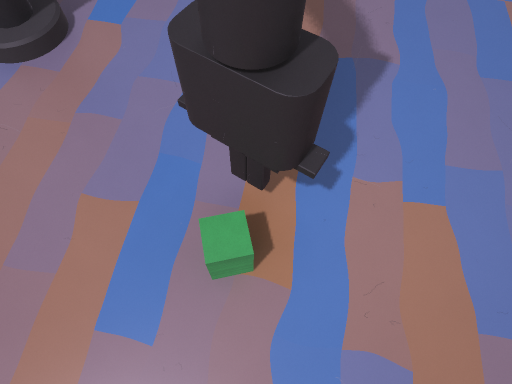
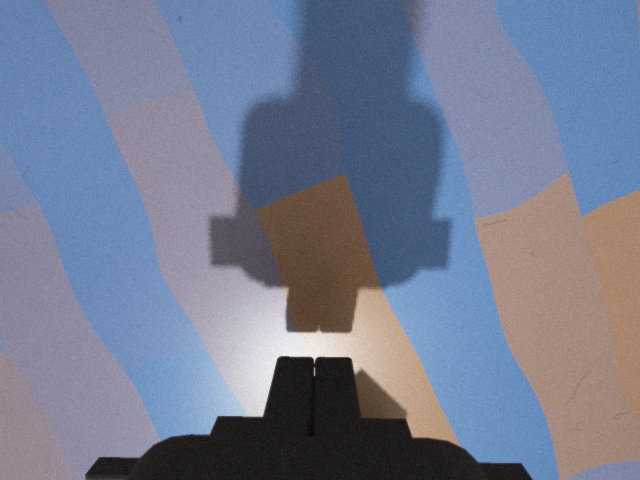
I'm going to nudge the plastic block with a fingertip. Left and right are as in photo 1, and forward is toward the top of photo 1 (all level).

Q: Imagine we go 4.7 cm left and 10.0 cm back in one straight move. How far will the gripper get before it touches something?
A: About 2.8 cm
